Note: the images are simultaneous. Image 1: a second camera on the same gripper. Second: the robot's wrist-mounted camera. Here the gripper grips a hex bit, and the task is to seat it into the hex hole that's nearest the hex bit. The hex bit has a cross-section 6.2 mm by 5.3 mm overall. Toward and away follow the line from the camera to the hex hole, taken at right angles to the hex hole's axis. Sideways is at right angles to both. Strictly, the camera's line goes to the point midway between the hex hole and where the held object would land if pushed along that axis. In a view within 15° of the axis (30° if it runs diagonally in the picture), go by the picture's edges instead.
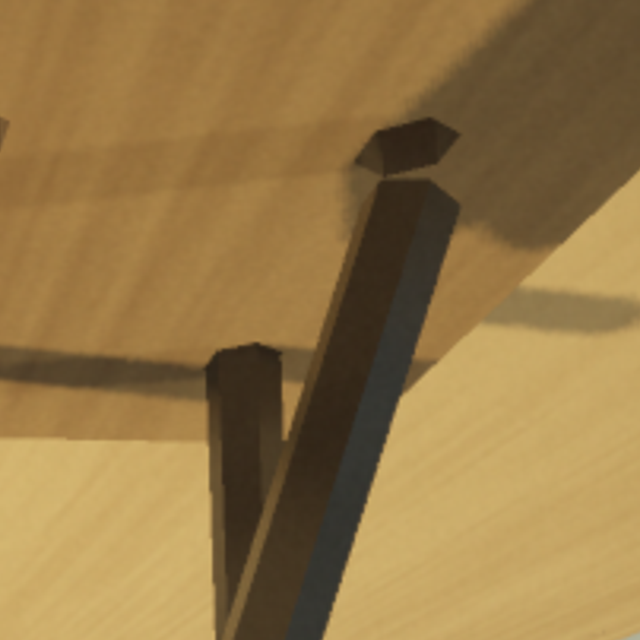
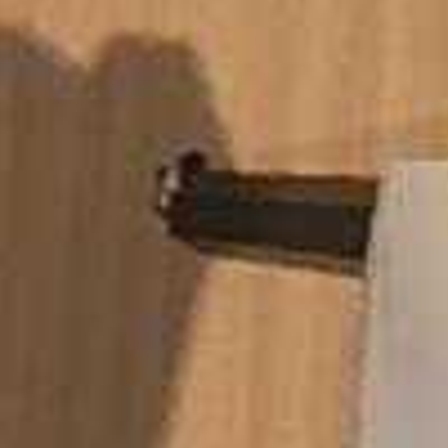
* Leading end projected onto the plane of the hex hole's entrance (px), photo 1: (409, 139)
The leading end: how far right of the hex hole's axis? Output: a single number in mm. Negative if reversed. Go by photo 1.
0
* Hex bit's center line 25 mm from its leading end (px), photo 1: (294, 569)
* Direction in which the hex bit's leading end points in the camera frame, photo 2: [-0.31, -0.05, 0.95]
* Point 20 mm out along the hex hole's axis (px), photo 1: (421, 444)
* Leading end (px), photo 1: (412, 199)
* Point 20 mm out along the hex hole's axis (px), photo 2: (216, 232)
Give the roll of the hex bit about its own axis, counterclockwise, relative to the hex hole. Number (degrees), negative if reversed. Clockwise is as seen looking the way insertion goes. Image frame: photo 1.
3
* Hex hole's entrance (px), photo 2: (194, 193)
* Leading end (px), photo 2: (200, 212)
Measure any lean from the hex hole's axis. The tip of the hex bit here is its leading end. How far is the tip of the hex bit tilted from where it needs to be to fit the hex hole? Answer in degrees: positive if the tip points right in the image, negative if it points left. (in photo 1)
+19°
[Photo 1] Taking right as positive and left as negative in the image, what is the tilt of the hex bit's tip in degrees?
19°
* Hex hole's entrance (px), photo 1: (406, 148)
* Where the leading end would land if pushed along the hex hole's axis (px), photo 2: (196, 205)
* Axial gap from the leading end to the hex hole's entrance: 4 mm
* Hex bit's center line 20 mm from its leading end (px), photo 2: (322, 224)
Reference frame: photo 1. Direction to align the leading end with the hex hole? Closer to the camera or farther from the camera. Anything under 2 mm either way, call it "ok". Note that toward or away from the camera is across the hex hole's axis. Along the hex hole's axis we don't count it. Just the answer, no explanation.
ok
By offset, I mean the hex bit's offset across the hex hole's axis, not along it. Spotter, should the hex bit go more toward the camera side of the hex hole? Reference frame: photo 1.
No
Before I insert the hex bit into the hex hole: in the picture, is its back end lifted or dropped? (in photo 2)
Lifted
